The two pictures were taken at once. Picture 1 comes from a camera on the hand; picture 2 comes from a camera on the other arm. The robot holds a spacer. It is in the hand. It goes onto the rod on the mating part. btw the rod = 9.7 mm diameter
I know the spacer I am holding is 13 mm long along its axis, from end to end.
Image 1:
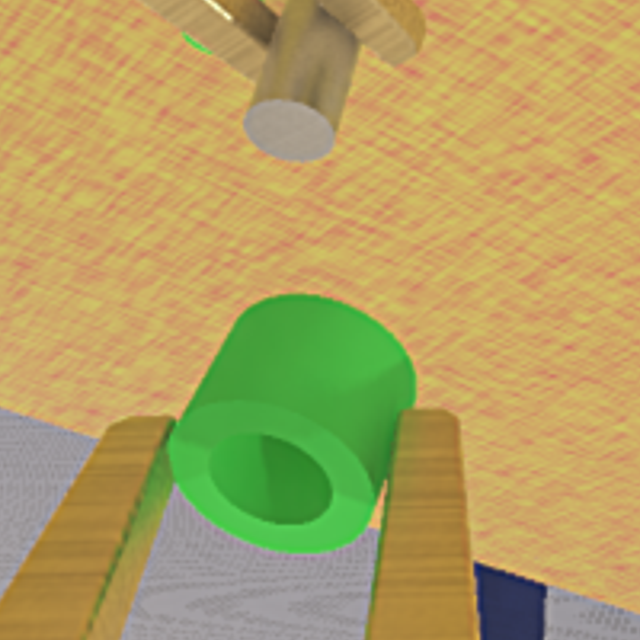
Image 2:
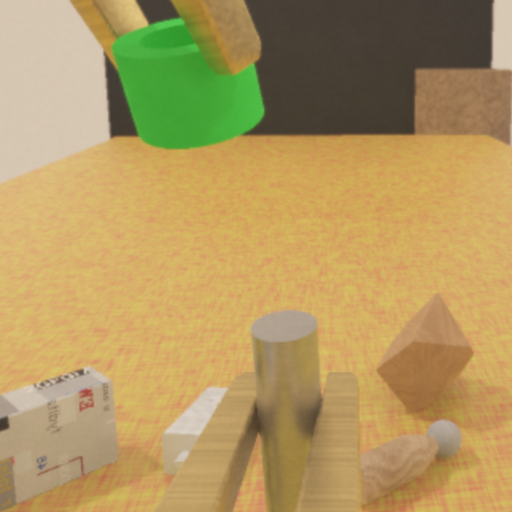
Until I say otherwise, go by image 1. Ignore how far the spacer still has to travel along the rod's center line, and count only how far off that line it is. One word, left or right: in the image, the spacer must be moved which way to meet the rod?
left

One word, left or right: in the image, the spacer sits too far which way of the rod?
right

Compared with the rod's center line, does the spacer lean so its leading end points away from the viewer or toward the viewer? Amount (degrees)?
Away, 11 degrees

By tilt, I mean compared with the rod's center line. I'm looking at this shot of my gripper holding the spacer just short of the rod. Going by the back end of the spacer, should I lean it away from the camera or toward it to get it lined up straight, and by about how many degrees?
Away from the camera, 11°

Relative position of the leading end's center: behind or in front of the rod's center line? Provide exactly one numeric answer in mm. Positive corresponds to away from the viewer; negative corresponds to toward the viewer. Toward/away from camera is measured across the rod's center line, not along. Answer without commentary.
-7

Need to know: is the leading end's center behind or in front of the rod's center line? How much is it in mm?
In front, 7 mm

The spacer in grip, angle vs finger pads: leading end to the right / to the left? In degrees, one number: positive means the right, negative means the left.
12

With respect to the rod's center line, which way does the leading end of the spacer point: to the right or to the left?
Right
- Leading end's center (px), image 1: (323, 367)
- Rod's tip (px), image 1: (289, 131)
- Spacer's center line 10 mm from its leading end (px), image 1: (282, 454)
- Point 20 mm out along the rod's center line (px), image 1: (238, 289)
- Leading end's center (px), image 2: (203, 122)
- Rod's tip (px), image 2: (284, 325)
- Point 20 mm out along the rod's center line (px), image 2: (275, 197)
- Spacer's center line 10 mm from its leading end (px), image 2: (185, 55)
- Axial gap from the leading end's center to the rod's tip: 30 mm
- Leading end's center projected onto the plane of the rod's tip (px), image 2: (221, 312)
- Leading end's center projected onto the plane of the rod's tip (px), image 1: (387, 115)

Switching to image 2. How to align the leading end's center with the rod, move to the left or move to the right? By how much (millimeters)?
Right, 9 mm

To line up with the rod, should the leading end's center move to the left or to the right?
Right
